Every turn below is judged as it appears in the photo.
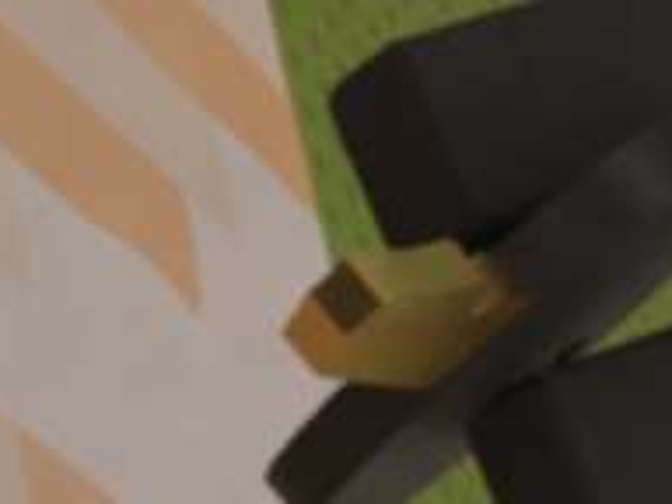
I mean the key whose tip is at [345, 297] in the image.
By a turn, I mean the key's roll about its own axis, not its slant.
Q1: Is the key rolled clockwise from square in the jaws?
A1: No
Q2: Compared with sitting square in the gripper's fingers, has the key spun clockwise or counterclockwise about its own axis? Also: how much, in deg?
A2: Counterclockwise, 17.6°
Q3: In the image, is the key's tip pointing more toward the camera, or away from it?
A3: Toward
